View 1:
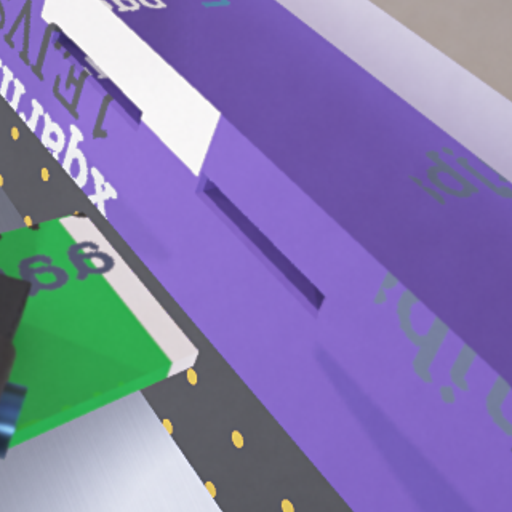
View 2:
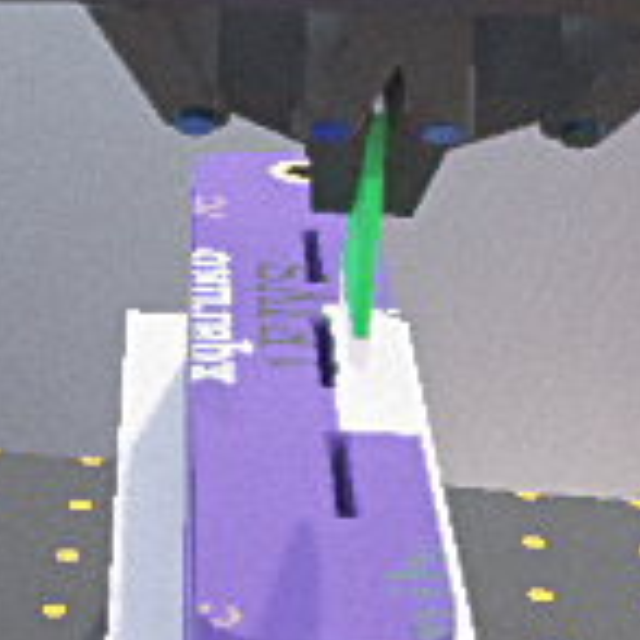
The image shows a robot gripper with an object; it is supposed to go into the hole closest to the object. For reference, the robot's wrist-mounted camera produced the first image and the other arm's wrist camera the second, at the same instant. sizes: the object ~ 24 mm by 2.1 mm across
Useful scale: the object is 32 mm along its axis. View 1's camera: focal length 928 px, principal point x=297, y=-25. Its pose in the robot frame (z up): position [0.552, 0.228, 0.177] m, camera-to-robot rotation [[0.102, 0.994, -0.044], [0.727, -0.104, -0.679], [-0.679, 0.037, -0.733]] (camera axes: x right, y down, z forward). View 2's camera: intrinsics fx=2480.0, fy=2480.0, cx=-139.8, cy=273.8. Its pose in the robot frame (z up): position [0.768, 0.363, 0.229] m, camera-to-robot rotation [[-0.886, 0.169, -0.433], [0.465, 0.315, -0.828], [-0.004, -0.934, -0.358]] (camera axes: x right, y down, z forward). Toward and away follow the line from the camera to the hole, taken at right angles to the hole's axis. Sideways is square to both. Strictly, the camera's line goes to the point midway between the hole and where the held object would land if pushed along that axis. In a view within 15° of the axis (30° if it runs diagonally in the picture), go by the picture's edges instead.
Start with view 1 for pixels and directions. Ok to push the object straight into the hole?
Yes. It's lined up and straight, so slide it straight in.
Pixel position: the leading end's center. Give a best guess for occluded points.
x=135, y=283
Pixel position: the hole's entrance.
x=256, y=241
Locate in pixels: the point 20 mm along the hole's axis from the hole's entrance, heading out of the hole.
x=133, y=284
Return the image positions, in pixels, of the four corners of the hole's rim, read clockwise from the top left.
x=204, y=178, x=321, y=298, x=314, y=312, x=199, y=192
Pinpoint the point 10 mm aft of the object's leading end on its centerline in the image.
x=61, y=309
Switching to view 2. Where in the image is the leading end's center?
x=352, y=330
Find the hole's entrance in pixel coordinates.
x=342, y=472
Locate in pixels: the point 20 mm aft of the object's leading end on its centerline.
x=364, y=178
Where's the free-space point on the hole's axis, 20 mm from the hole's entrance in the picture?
x=352, y=327
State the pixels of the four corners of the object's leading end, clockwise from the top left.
x=338, y=294, x=355, y=295, x=367, y=368, x=350, y=367
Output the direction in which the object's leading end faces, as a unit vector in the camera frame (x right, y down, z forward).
[0.00, 0.93, 0.36]
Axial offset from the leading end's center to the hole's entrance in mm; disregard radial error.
19.7 mm
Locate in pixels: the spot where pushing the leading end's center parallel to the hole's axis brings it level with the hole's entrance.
x=342, y=472
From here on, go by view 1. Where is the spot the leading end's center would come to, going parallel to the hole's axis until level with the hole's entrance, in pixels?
x=256, y=241
